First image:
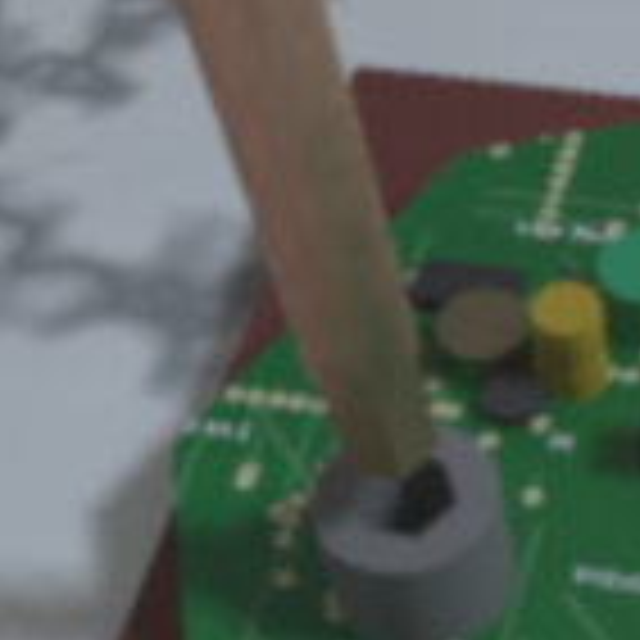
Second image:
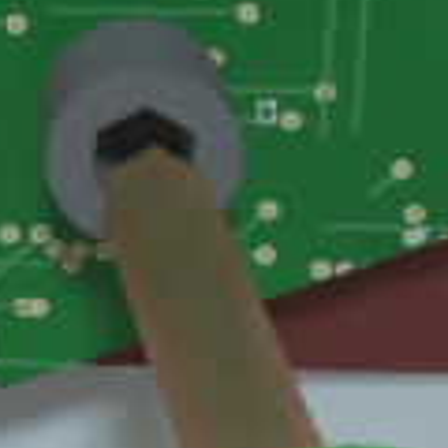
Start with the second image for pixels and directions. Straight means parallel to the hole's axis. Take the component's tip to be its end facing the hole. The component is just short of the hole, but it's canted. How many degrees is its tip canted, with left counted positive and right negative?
+4.2°

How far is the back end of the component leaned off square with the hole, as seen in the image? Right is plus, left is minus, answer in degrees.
4.2°
